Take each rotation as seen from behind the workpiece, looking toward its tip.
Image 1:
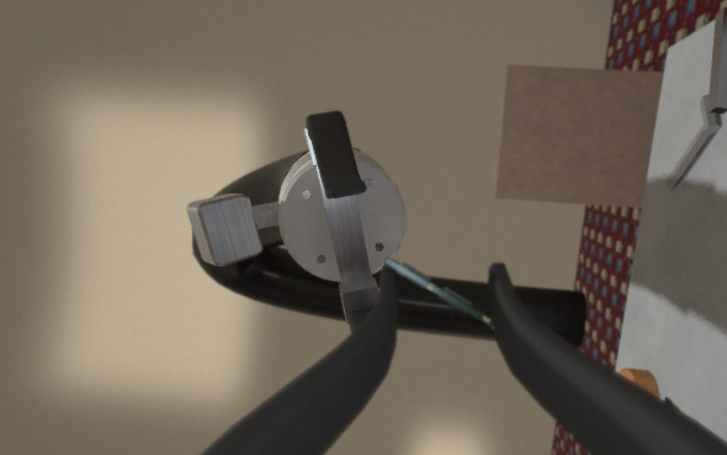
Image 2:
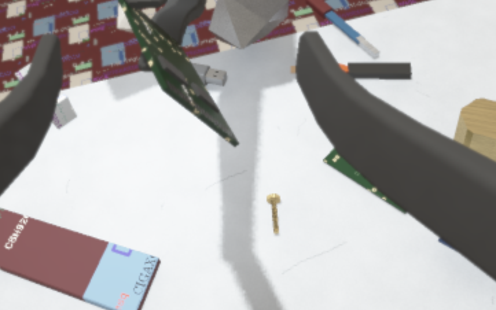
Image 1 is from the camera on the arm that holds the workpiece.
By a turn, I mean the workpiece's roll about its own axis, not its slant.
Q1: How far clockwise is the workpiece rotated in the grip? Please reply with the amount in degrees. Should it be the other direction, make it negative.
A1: 31.7
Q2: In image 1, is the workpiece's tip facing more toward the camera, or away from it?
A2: away
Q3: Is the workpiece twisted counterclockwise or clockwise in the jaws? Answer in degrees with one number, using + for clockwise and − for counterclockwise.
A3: 31.7
